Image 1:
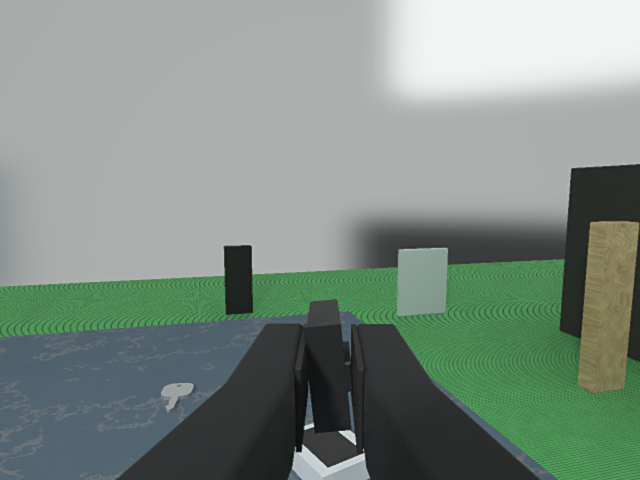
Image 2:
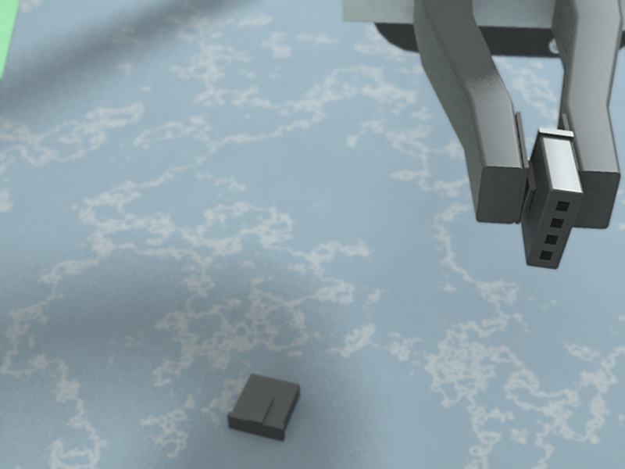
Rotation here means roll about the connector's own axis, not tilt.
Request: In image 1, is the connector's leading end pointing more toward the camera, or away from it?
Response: Away

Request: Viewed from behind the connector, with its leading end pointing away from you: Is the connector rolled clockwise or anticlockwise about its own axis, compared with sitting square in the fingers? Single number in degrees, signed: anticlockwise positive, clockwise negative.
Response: 6

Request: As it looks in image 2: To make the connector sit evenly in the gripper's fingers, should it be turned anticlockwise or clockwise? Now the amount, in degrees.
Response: 6° anticlockwise
